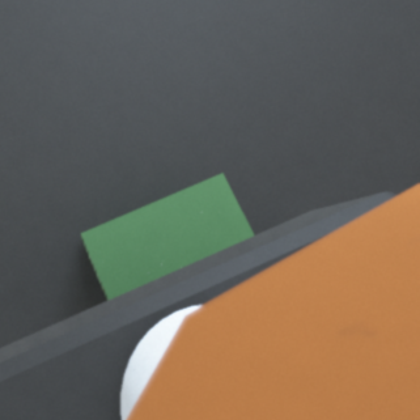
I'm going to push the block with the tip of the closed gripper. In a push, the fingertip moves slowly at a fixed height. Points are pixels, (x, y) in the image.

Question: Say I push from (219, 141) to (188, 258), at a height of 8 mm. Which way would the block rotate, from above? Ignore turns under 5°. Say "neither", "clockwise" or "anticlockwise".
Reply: clockwise
